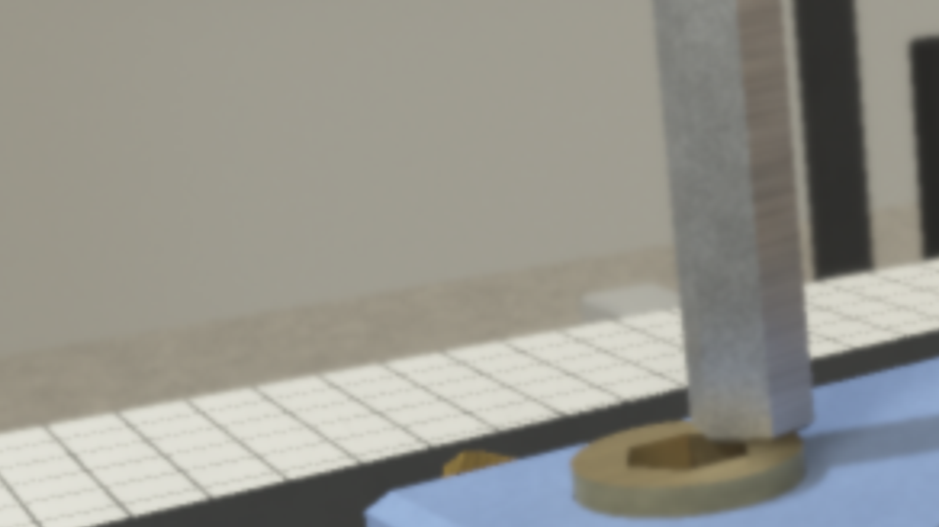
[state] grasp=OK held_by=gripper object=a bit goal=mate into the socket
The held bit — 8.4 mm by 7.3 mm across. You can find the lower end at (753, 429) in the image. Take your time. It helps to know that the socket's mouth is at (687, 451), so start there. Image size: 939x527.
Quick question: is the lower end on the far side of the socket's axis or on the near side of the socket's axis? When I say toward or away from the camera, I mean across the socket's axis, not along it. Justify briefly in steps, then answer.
Lower end at (753, 429), socket at (687, 451)
Gap along the axis ≈ 0.2 mm
Pushed straight in, it lands at (753, 431)
Its miss has a component of 13.3 px to the far side
Scale that way ≈ 4.18 px/mm
Offset = 13.3 / 4.18 = 3.2 mm
Answer: far side
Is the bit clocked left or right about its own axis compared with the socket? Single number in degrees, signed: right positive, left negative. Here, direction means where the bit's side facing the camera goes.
16
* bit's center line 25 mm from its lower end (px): (721, 56)
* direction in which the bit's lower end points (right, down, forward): [0.05, 0.97, 0.24]
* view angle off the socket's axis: 74 deg
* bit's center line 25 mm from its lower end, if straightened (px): (721, 56)
